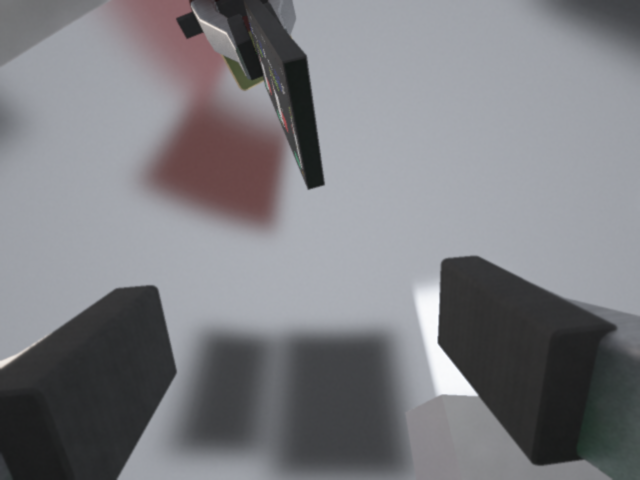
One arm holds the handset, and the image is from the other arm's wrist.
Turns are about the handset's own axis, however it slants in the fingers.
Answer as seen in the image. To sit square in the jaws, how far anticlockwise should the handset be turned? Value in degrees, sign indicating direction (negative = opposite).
+7
